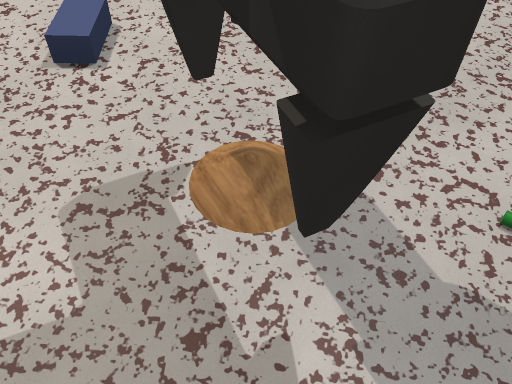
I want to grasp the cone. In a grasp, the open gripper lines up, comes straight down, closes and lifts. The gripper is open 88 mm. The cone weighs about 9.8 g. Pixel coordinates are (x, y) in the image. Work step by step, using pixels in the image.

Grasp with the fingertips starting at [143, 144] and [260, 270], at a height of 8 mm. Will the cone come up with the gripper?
Way in: clear.
Between the pads: nothing. They close 6 mm short of it.
Answer: No.
